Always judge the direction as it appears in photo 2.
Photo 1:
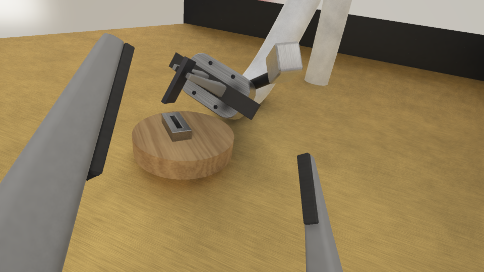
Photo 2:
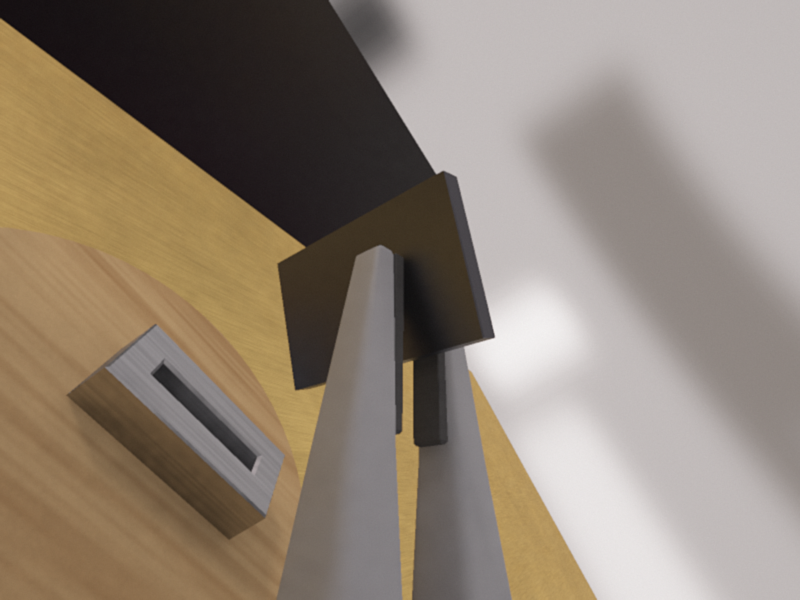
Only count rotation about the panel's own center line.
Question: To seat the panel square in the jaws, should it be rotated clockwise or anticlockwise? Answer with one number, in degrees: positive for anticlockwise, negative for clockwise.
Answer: -17.4
